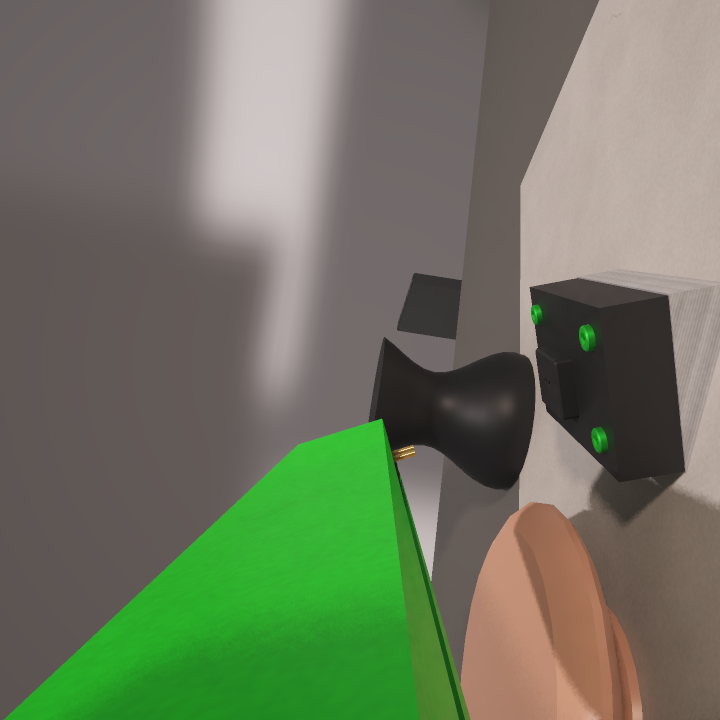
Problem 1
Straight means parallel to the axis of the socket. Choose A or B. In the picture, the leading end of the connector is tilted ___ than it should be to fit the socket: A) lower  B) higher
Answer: B

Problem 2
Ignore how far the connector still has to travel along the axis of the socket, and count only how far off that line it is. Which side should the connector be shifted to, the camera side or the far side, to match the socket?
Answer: The far side, 20.2 mm.

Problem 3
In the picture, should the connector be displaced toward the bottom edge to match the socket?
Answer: No

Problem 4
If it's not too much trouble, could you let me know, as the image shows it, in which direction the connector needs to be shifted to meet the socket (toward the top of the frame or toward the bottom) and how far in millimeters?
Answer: Toward the top of the frame, 7.8 mm
